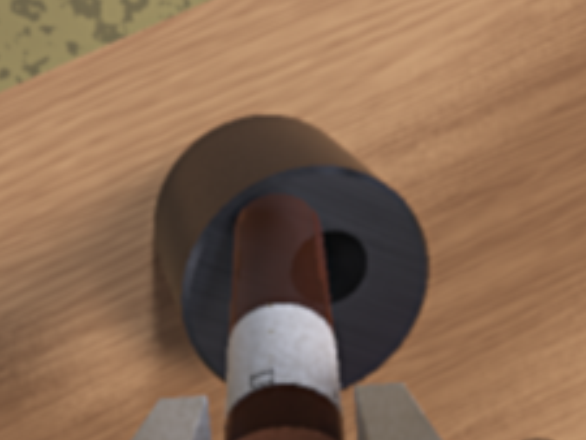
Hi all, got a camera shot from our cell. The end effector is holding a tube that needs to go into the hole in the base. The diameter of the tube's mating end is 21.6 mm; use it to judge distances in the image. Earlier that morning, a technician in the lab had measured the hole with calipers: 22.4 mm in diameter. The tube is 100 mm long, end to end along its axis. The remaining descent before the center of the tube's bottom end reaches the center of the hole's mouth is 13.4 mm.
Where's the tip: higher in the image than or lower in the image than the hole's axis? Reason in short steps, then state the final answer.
Tip at (277, 231), hole at (329, 268)
Gap along the axis ≈ 13.4 mm
Pushed straight in, it lands at (265, 213)
Its miss has a component of 60.5 px up in the image
Scale that way ≈ 3.47 px/mm
Offset = 60.5 / 3.47 = 17.4 mm
So: Higher
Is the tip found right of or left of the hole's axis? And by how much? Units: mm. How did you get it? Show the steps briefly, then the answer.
Tip at (277, 231), hole at (329, 268)
Gap along the axis ≈ 13.4 mm
Pushed straight in, it lands at (265, 213)
Its miss has a component of 65.9 px left
Scale that way ≈ 3.58 px/mm
Offset = 65.9 / 3.58 = 18.4 mm
So: 18.4 mm left
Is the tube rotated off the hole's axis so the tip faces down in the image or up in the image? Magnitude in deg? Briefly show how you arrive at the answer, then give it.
Tip at (277, 231)
50 mm back along its center line: (281, 350)
If it were straight, that would be at (341, 318)
The difference has a component of 30.3 px down in the image
At about 4.38 px/mm, that's 30.3 / 4.38 = 6.9 mm
Its back end leans asin(6.9 / 50) = 8° that way, so its tip points up in the image
So: 8° up
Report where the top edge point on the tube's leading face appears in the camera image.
(278, 196)
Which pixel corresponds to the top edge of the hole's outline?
(330, 229)
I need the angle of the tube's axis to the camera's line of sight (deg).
29
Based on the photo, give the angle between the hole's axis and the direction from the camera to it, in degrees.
29
